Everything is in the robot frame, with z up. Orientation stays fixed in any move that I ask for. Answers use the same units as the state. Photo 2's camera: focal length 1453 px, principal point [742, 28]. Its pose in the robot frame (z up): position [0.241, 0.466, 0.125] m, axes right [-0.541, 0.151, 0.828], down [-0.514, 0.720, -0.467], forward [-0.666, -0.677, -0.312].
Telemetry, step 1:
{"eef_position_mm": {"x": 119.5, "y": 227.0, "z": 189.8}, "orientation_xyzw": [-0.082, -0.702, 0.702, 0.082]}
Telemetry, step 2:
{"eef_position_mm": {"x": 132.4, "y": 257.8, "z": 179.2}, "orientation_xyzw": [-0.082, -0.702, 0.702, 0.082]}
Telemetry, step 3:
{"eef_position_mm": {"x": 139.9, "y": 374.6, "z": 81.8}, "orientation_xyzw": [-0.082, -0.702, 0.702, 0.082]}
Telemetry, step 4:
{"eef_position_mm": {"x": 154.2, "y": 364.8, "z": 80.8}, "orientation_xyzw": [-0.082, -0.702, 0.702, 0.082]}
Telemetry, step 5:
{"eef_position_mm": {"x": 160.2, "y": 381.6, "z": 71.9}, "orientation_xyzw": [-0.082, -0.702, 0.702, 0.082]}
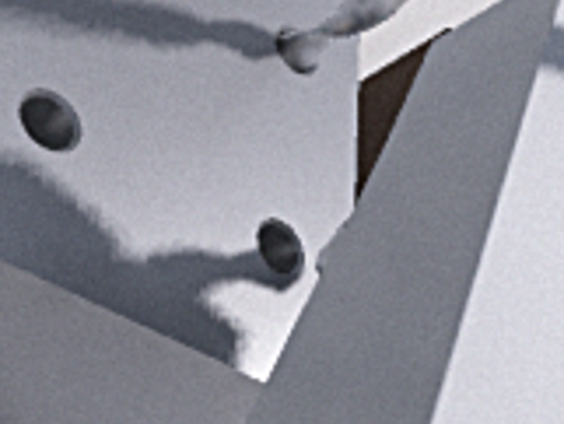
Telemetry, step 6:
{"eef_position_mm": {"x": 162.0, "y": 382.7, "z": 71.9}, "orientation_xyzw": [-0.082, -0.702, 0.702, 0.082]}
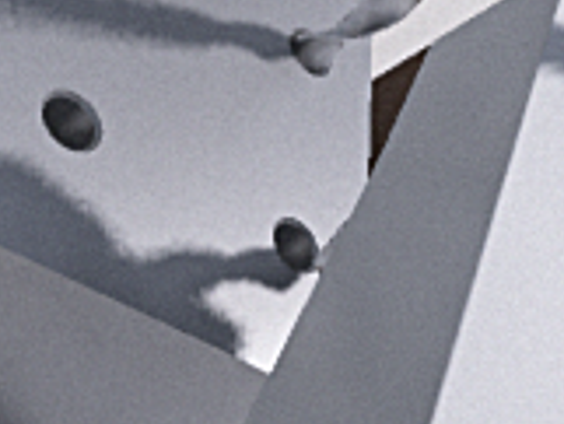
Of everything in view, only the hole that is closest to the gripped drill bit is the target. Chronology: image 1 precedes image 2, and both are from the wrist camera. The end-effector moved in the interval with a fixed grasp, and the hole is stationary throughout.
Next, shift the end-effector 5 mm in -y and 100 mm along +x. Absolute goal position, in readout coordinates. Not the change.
{"x": 262.0, "y": 377.7, "z": 71.9}
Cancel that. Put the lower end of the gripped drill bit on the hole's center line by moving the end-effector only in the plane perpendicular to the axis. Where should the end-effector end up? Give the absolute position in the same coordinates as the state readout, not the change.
{"x": 163.6, "y": 380.8, "z": 71.9}
